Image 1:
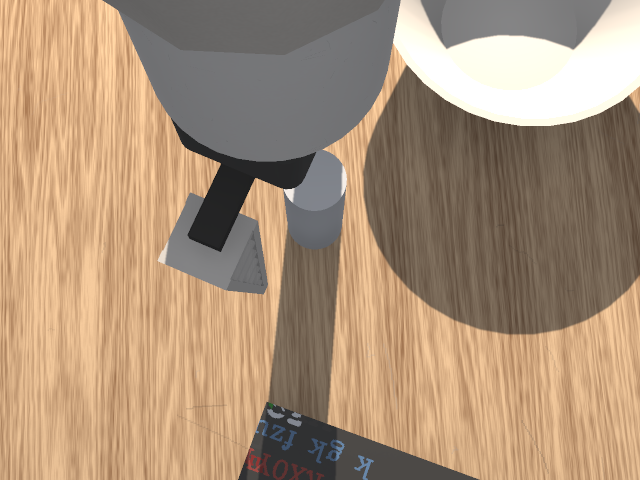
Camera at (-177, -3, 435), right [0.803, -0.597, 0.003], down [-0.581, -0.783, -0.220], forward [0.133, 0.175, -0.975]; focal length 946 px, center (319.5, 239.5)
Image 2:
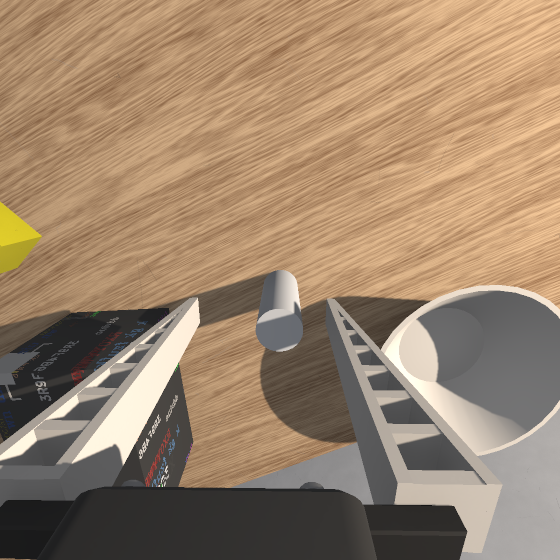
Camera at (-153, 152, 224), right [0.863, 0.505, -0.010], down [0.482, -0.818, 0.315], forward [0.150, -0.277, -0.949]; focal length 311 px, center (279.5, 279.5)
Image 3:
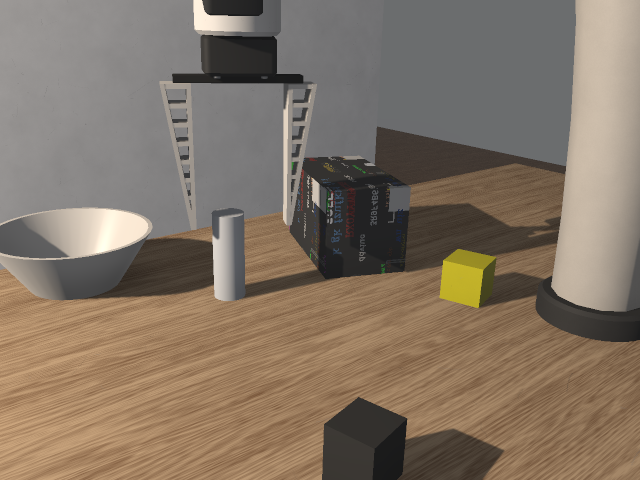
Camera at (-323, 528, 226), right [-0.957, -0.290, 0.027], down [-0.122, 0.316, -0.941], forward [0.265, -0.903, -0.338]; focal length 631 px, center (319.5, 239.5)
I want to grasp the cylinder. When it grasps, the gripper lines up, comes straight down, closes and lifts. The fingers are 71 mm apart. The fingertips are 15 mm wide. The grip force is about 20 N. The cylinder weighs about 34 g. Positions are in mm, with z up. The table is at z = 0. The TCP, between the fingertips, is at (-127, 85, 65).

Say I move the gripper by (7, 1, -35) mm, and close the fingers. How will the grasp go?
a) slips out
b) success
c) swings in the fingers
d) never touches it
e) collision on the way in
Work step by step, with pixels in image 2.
Open fingertips: (222, 292) and (328, 292)
Their height above the table: 29 mm
Way in: clear.
The fingers overlap it by 43 mm from their tips.
Width at the pads: 25 mm
Once gripped, the pads press on it head-on.
Weight: about 34 g
Center of mass: (280, 304), 7 mm horizontally from the middle of where it's gripped
The pads can hold that.
Answer: b

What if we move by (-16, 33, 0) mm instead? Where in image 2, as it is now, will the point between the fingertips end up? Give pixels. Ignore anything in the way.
(266, 246)

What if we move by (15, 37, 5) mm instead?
(321, 272)

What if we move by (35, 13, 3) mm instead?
(328, 323)

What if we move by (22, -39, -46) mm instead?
(266, 340)

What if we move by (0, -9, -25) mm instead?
(257, 306)

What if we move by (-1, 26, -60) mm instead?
(283, 247)

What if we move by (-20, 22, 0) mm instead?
(249, 259)
